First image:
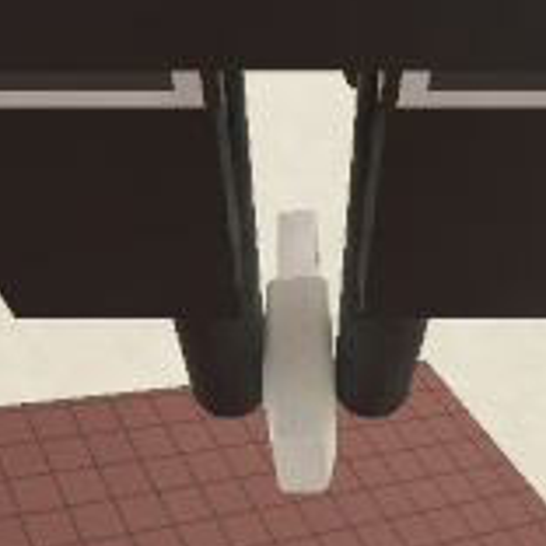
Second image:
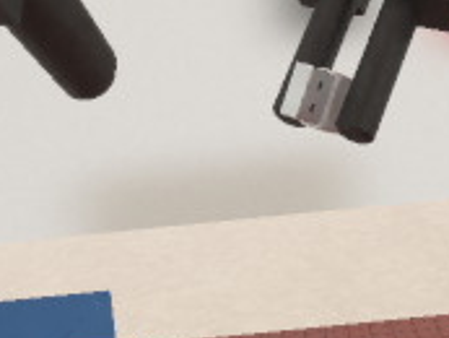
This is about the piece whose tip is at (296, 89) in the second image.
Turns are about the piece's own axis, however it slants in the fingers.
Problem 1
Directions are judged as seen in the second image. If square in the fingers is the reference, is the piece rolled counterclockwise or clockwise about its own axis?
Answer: Clockwise
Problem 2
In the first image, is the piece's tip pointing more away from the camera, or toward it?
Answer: Away
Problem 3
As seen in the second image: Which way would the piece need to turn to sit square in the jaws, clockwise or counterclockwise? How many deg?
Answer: 5° counterclockwise
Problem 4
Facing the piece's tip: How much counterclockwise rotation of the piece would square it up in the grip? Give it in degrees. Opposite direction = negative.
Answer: 5
